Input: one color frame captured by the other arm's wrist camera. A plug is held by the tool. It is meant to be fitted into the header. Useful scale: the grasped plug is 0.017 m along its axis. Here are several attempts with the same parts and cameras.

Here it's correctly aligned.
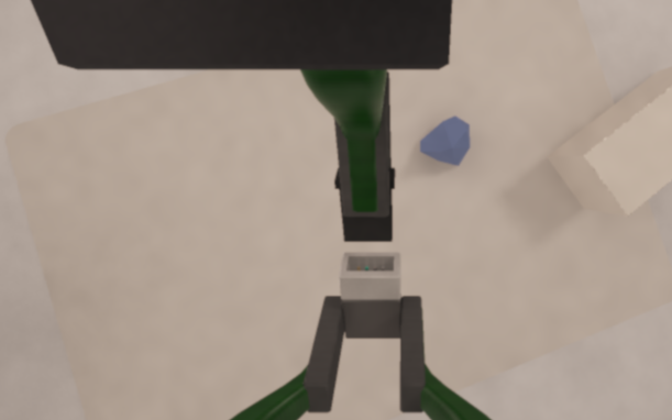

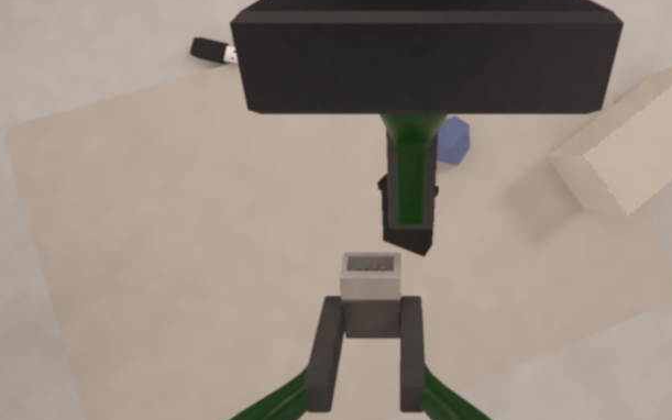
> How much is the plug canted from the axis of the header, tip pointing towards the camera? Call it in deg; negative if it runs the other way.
0
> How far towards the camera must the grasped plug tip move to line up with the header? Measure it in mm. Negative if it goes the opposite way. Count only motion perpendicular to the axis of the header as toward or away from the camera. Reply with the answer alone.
0.1
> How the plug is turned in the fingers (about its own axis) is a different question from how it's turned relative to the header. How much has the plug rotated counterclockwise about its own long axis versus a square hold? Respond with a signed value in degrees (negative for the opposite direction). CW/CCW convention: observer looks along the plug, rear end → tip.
-28
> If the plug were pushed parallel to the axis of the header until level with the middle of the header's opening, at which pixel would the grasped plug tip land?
[407, 261]
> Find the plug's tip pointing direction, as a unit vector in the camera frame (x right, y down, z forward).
[0.00, 0.88, 0.48]
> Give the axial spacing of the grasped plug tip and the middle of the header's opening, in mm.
5.9 mm

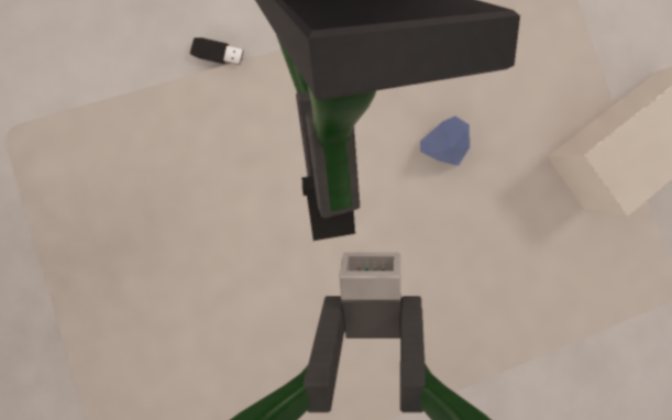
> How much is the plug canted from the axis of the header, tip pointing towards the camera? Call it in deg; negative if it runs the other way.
-2
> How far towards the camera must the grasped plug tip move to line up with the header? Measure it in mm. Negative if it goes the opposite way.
11.8
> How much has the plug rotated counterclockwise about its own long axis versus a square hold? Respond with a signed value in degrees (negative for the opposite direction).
-9
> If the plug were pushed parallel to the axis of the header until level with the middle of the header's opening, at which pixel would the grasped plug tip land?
[334, 234]
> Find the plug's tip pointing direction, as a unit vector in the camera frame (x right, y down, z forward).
[-0.01, 0.86, 0.51]
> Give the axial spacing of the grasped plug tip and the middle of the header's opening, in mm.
0.8 mm

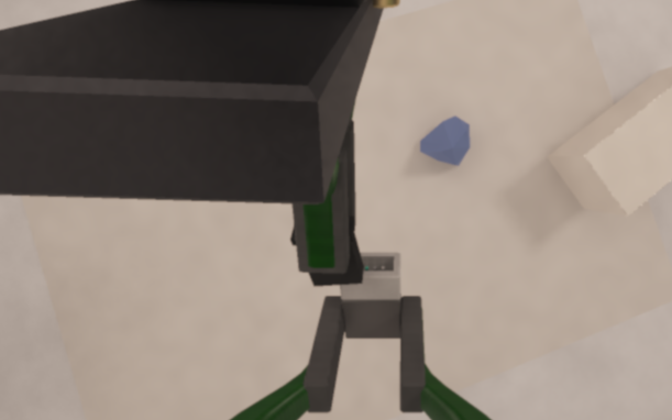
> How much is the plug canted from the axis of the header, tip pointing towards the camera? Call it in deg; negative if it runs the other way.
-7
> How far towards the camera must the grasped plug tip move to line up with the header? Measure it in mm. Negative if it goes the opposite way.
-4.7
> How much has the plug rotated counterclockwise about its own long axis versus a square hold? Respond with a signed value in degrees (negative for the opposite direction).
-1
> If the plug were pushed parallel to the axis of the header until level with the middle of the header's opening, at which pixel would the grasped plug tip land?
[340, 282]
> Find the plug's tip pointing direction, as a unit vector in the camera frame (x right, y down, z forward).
[0.10, 0.79, 0.60]
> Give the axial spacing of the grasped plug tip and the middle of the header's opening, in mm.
1.9 mm

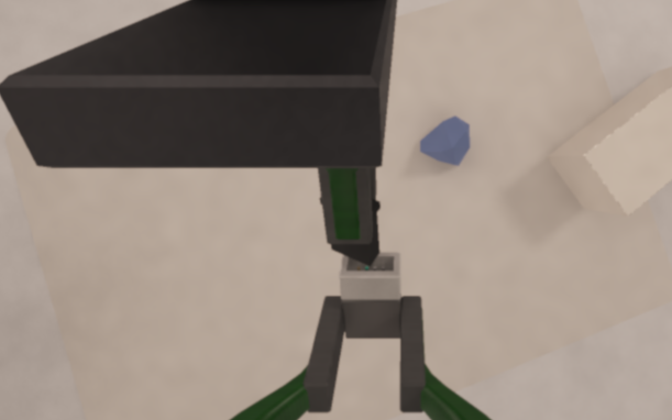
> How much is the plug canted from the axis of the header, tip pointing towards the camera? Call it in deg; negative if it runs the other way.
-6
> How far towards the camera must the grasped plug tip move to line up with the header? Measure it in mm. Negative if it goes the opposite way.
1.5
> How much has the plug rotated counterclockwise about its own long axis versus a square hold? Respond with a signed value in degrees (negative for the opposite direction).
-27
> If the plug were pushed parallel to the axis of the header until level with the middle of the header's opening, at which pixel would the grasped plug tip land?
[356, 260]
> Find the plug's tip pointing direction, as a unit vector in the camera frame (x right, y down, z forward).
[0.01, 0.82, 0.57]
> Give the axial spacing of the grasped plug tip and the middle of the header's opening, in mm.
2.8 mm

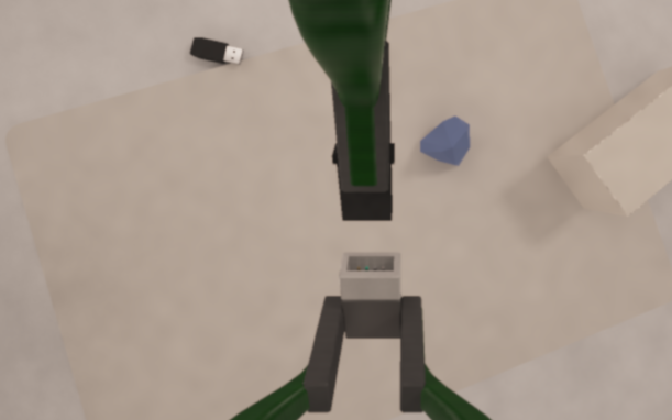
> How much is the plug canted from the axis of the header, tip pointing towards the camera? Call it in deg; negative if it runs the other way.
0
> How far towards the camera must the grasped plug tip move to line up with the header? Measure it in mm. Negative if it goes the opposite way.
-0.1
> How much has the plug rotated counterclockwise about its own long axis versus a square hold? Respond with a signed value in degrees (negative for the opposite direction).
0
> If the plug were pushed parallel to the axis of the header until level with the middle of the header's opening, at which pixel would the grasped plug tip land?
[370, 263]
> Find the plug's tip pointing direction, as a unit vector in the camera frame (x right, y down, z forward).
[0.00, 0.87, 0.49]
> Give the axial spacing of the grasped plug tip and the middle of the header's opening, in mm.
15.3 mm

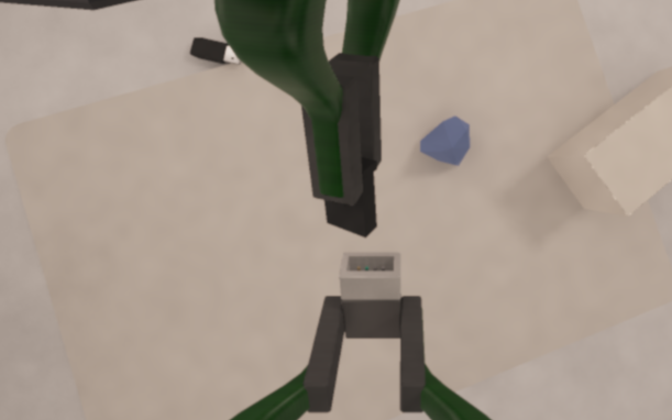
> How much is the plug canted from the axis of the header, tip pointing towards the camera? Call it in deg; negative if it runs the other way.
4
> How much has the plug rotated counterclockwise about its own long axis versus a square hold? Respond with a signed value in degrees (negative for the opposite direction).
-15
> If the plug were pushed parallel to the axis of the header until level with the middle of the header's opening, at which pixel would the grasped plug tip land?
[355, 263]
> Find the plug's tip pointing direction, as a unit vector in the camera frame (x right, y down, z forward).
[0.02, 0.91, 0.42]
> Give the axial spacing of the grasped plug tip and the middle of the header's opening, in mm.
12.0 mm

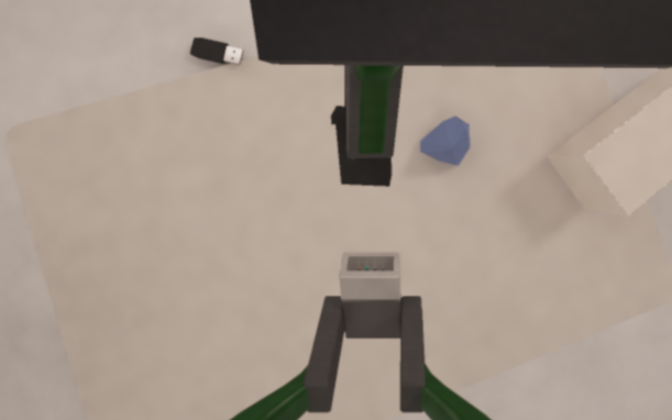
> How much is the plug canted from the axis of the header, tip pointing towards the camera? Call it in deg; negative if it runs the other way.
0
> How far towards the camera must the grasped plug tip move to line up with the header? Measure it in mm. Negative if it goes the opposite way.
4.2
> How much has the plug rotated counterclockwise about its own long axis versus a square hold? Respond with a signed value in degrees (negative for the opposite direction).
-13
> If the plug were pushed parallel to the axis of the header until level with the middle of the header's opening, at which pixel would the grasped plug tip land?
[370, 250]
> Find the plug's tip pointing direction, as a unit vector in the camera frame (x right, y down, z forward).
[0.00, 0.88, 0.48]
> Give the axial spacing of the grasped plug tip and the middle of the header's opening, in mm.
21.7 mm
